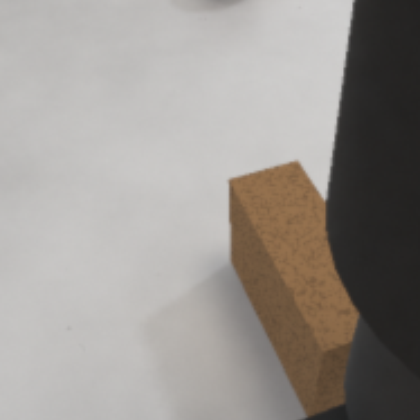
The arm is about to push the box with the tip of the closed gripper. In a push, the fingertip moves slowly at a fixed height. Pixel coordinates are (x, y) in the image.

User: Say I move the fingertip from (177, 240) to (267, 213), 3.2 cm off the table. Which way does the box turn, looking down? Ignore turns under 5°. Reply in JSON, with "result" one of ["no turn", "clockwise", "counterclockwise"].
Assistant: {"result": "clockwise"}

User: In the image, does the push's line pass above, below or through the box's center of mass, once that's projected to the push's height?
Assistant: Above it
